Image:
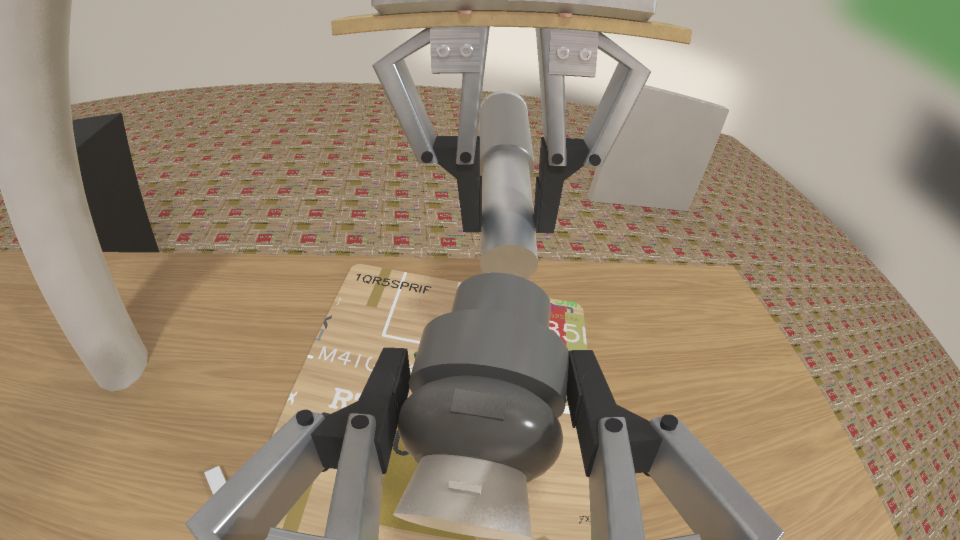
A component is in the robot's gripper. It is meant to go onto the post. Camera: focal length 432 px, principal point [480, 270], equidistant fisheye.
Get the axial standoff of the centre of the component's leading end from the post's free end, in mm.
29.4

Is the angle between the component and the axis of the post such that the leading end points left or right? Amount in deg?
8 deg right

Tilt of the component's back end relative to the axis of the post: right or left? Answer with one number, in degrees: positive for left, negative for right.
8

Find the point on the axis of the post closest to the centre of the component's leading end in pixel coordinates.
[510, 324]

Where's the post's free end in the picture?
[509, 264]

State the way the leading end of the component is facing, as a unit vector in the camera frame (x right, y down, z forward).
[0.17, -0.76, 0.63]

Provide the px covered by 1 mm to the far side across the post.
1.6

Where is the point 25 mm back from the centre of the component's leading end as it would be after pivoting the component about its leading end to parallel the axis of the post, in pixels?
[503, 367]

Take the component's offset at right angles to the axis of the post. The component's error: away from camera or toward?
Toward the camera.

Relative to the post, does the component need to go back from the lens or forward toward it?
Back from the lens, 14.2 mm.

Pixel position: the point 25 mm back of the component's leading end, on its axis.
[491, 366]

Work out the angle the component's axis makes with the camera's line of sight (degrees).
55

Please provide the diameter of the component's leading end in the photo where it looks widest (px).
96

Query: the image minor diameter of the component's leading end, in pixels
55

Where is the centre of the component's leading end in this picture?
[502, 302]

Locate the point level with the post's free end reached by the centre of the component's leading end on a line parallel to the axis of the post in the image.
[501, 241]

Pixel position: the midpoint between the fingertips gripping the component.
[487, 367]
